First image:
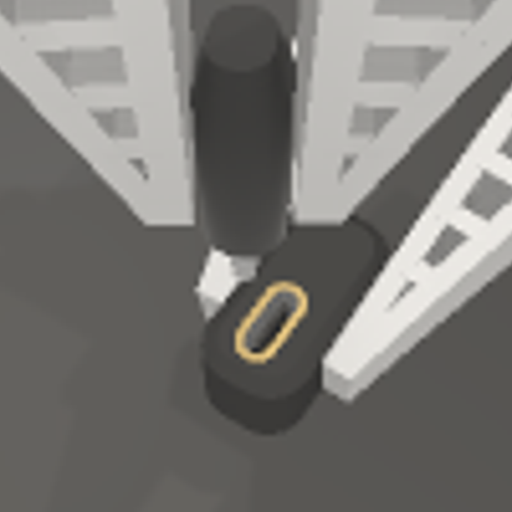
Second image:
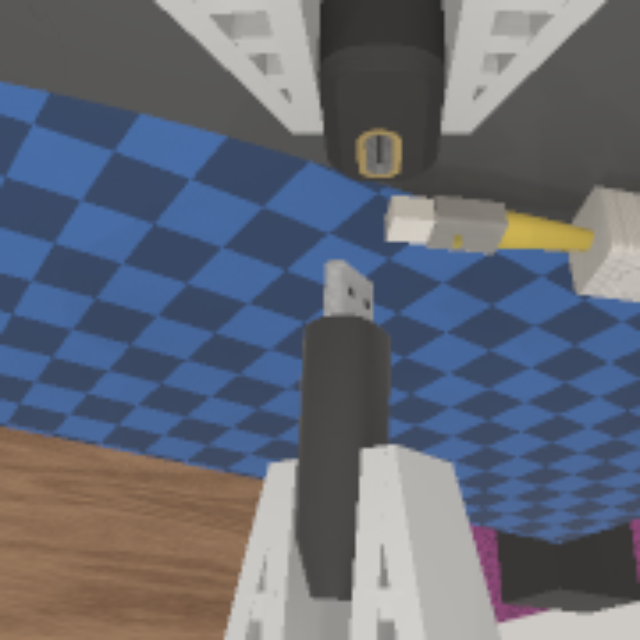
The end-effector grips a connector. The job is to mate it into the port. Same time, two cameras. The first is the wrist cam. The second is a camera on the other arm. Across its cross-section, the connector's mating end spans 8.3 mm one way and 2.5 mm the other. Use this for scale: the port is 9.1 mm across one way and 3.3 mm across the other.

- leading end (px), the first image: x=247, y=246
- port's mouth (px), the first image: x=270, y=321
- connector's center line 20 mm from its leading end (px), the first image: x=244, y=144
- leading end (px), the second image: x=350, y=273
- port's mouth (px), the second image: x=379, y=155
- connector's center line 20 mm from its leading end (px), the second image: x=344, y=447
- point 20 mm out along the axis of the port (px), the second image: x=379, y=307
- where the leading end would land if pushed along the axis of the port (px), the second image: x=351, y=155
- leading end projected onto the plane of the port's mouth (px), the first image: x=247, y=306
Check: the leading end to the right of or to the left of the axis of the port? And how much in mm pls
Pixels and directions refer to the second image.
left, 3.3 mm
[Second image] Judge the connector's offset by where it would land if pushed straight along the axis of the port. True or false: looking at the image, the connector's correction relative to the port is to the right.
True
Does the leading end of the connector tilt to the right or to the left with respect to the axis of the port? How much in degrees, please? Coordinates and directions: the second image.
right, 1.3°
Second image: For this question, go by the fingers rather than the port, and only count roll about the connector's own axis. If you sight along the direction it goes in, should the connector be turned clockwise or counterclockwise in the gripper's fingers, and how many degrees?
Counterclockwise, 6.9 degrees
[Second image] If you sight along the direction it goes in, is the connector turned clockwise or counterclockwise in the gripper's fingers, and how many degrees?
Clockwise, 6.9 degrees
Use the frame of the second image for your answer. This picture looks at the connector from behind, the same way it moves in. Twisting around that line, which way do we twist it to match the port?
Clockwise.
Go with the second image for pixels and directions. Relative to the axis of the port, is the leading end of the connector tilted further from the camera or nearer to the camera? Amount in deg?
further, 0.5°
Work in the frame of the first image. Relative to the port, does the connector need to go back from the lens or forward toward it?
Forward toward the lens, 1.8 mm.
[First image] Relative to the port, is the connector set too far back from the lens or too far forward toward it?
Too far back from the lens, 1.8 mm.
